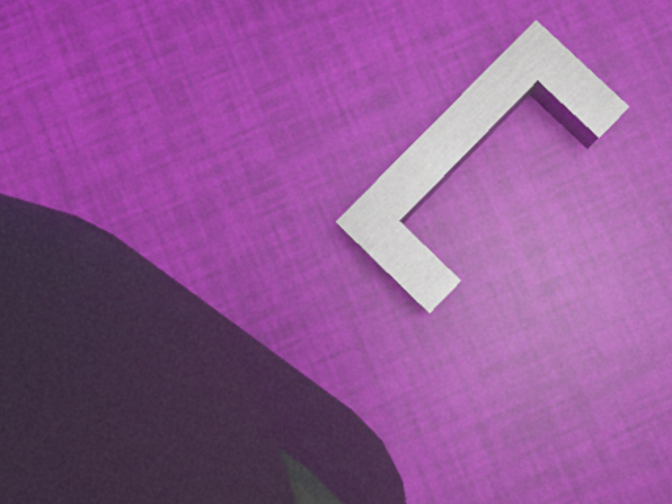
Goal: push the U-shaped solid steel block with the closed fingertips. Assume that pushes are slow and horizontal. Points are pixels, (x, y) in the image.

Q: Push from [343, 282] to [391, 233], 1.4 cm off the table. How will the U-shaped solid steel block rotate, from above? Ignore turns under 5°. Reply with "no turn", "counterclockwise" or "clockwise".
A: no turn
